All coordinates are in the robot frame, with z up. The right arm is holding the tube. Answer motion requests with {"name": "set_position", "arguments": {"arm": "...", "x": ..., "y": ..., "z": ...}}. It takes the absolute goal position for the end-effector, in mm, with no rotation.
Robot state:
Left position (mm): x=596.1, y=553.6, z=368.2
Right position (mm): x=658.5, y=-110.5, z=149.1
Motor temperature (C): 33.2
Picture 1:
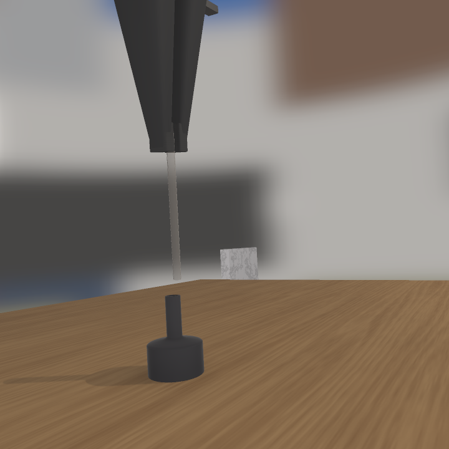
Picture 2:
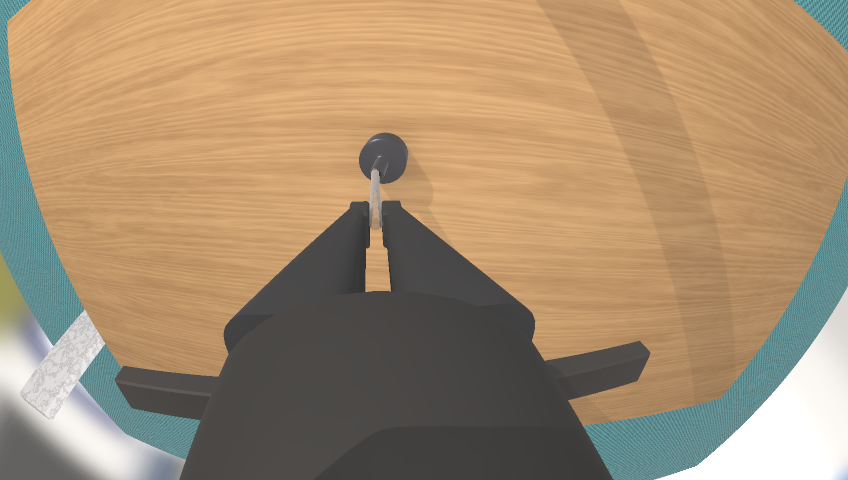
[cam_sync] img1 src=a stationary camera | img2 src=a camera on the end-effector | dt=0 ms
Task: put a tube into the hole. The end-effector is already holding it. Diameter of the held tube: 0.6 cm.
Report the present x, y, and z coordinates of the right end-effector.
x=658.5, y=-110.5, z=149.1
